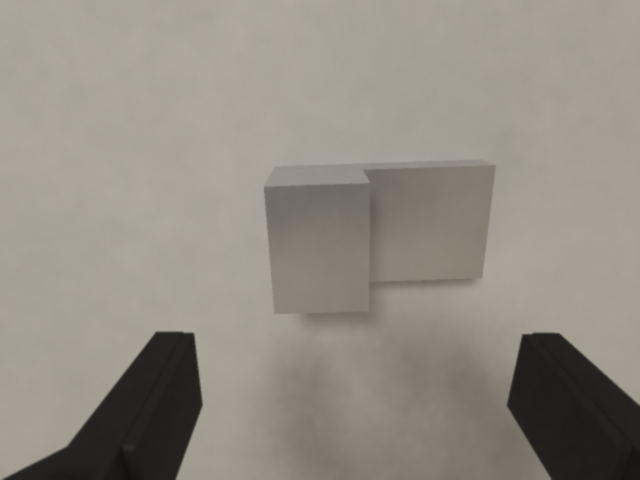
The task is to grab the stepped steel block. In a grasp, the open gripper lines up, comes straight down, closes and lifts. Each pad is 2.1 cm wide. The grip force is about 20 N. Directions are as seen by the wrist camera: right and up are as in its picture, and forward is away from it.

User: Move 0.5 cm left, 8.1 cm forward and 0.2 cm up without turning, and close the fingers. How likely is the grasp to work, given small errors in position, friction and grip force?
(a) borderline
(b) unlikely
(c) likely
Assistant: b
